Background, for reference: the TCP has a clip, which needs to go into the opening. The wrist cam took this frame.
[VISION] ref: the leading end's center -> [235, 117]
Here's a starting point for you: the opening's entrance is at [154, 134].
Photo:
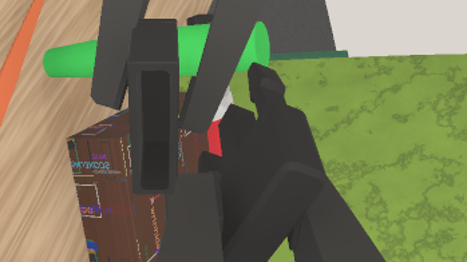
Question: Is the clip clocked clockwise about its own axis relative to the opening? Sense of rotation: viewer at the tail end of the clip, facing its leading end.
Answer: Yes
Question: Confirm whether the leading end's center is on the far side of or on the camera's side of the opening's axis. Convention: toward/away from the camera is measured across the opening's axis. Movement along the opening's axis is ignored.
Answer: Camera's side
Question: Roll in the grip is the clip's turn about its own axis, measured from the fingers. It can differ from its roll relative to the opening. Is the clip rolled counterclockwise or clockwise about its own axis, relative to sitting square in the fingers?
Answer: Clockwise
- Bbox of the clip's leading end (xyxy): [197, 61, 276, 167]
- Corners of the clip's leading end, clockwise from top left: [252, 61], [276, 71], [219, 167], [197, 159]
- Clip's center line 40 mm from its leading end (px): [254, 232]
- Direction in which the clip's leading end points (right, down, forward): [0.08, -0.59, 0.81]
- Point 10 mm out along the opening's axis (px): [153, 158]
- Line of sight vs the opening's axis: 34°
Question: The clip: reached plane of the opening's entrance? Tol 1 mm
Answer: Yes
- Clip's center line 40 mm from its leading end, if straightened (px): [254, 232]
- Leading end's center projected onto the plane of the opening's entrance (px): [235, 116]
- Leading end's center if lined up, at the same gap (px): [154, 135]
